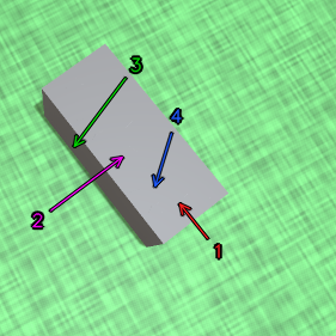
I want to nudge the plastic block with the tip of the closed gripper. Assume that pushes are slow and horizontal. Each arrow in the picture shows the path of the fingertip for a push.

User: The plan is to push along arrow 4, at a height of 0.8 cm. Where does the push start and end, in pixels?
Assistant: From (171, 133) to (155, 186)

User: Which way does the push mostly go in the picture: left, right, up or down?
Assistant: down

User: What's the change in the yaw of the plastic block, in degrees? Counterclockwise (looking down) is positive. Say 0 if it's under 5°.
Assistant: -28
